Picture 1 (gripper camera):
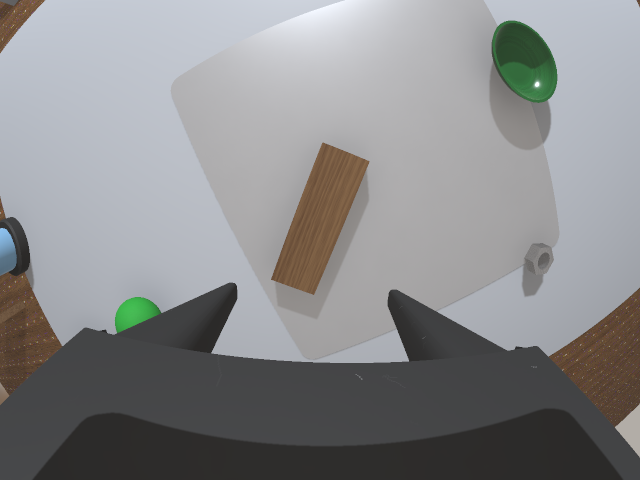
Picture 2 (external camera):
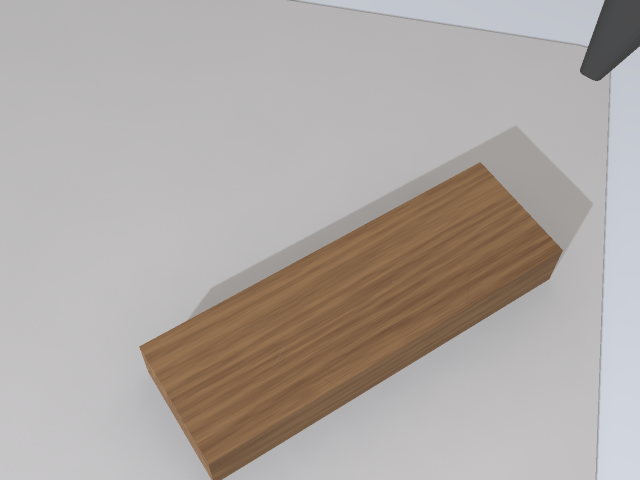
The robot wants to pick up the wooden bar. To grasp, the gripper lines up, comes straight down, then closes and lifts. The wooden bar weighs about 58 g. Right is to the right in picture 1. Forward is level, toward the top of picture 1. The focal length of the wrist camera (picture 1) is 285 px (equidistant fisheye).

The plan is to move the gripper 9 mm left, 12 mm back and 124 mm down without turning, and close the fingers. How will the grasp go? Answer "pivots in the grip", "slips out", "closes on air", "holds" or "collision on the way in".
holds
